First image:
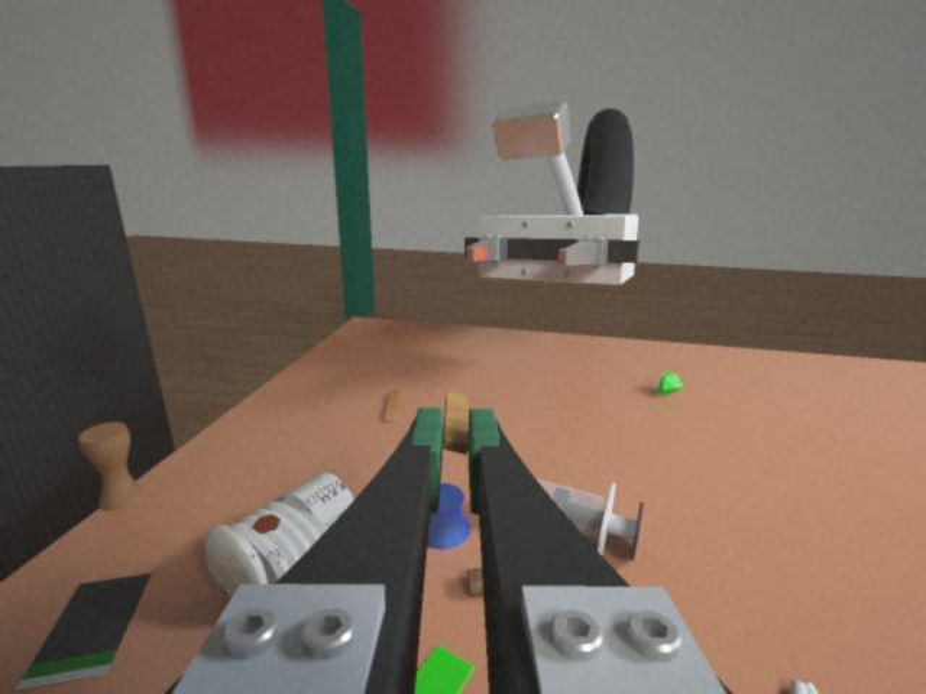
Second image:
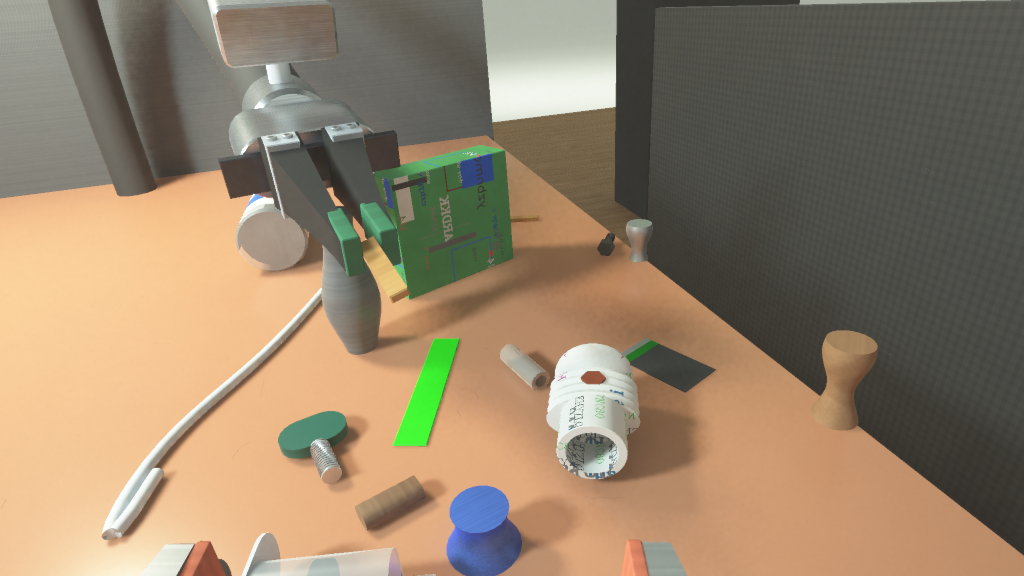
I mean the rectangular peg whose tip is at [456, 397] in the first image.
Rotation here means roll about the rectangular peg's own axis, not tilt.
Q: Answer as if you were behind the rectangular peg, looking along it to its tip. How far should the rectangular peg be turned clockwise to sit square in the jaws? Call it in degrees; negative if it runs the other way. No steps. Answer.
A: -15
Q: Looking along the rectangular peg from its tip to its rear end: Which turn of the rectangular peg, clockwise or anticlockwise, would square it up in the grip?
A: Clockwise
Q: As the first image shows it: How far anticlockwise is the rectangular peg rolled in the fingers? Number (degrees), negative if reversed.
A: -15
